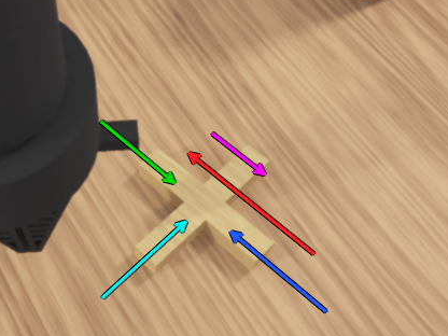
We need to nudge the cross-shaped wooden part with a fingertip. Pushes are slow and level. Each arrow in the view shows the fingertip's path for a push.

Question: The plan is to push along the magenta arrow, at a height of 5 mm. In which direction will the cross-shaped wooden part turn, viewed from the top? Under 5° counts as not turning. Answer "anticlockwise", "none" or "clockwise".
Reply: clockwise
